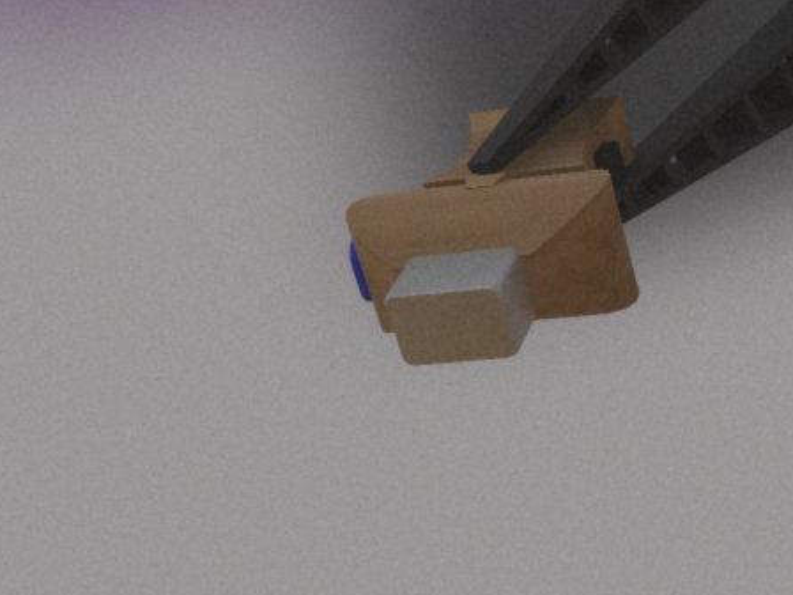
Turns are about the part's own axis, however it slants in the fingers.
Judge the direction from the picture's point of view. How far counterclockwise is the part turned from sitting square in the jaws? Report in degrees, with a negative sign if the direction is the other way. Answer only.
-15

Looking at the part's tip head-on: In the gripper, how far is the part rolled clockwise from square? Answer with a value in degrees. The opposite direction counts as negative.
+15

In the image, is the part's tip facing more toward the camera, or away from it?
toward
